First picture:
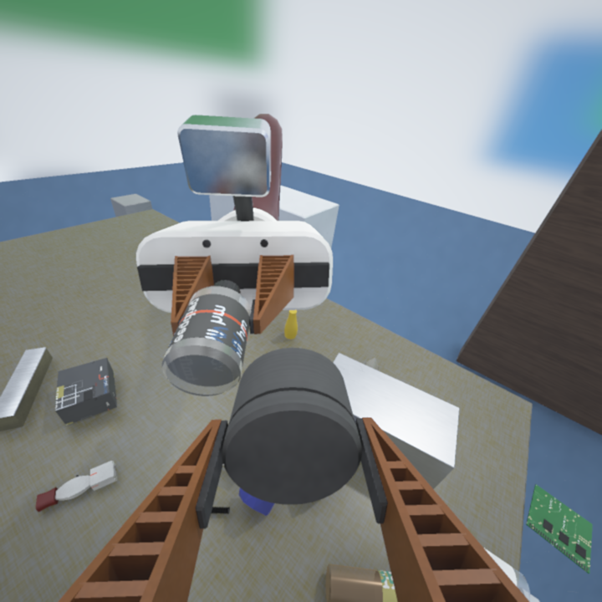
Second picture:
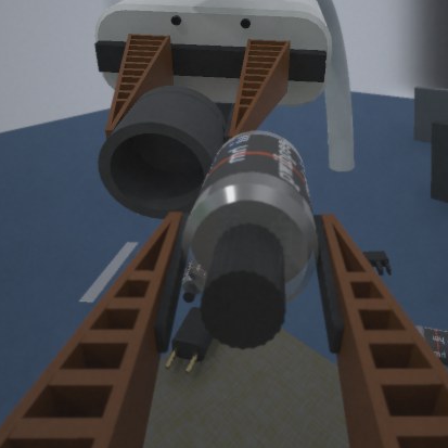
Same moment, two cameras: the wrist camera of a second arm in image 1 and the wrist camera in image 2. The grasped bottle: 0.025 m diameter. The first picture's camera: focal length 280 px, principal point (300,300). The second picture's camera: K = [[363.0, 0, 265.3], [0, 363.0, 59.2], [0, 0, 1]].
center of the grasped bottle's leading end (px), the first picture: (200,377)
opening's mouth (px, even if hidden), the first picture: (292,393)
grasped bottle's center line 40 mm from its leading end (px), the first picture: (223,301)
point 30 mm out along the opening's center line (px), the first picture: (292,344)
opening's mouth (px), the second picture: (156,173)
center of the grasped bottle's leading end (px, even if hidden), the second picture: (258,172)
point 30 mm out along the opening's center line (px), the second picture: (111,267)
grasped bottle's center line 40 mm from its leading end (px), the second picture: (246,275)
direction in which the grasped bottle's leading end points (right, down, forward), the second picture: [0.03, -0.11, 0.99]
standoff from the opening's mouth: 2.9 mm
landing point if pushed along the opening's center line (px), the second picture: (259,165)
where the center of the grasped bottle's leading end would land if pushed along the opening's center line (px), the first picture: (197,382)
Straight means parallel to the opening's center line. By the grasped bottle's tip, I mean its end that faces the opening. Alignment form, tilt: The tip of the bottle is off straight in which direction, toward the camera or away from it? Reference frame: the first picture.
The tip is off straight by 15° away from the camera.
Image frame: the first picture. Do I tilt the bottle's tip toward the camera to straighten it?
Yes.
